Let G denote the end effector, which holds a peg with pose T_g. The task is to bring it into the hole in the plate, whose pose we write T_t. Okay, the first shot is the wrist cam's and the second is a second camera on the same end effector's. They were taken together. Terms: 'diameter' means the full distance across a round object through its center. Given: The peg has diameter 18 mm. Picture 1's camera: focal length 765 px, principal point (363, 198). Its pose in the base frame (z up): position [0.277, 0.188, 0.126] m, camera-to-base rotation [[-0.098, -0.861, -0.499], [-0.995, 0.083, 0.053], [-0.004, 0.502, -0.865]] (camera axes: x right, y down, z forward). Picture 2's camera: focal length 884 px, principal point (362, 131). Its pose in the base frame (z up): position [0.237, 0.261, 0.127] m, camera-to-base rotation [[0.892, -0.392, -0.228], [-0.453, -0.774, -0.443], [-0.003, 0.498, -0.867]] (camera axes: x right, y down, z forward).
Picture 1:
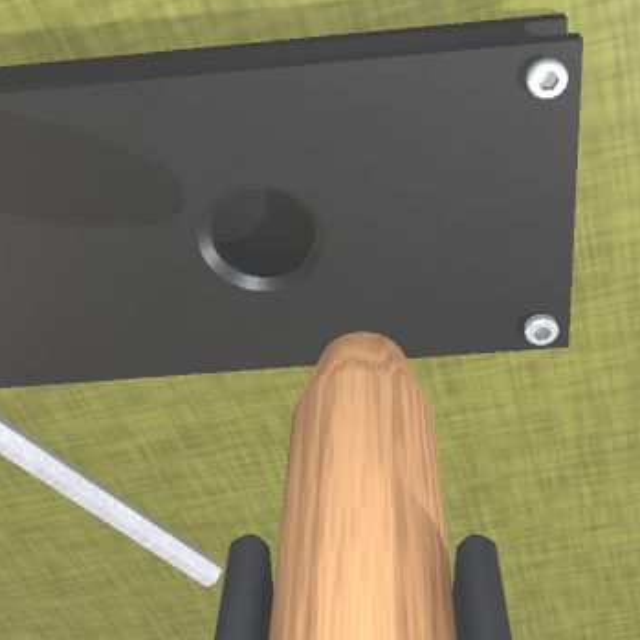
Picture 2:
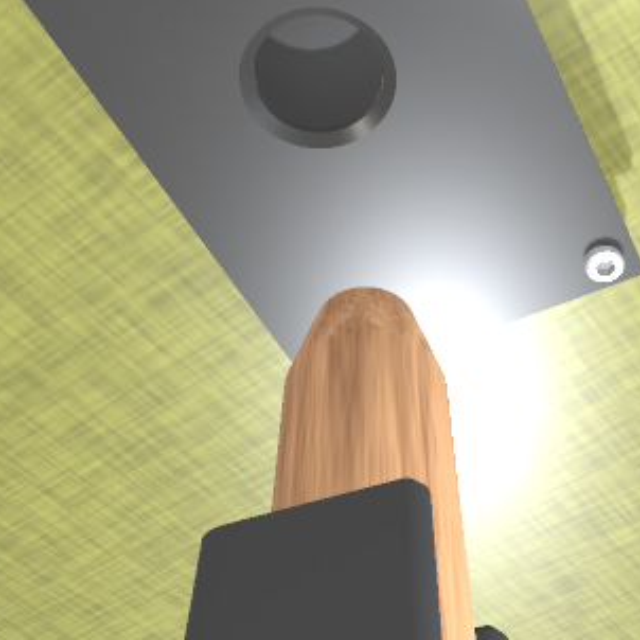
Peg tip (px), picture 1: (363, 365)
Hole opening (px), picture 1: (261, 239)
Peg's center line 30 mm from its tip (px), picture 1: (363, 563)
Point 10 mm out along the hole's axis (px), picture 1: (254, 272)
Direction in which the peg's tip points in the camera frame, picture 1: [0.00, -0.50, 0.87]
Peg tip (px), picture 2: (365, 325)
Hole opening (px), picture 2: (317, 81)
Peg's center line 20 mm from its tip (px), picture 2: (366, 462)
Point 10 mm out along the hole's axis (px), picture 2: (314, 114)
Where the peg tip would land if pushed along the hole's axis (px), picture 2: (365, 179)
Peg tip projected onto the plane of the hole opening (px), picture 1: (363, 238)
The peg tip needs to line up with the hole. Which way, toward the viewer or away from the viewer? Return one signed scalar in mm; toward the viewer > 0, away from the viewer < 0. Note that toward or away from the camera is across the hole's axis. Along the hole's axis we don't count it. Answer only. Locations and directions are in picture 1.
-3
